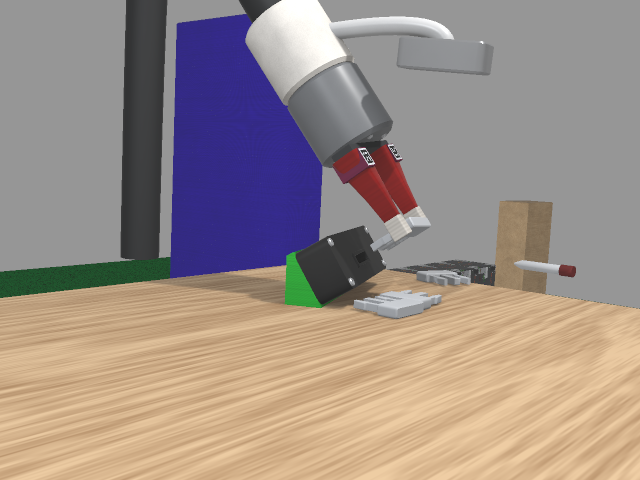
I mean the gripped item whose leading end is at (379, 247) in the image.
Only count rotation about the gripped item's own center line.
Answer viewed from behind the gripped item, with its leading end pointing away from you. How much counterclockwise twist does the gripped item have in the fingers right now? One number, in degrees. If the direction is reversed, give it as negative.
-9
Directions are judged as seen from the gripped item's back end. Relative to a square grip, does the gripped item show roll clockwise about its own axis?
yes
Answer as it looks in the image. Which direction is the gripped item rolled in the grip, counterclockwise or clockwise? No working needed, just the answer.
clockwise
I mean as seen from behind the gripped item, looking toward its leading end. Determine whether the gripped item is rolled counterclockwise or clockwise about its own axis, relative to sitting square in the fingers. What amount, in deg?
9° clockwise
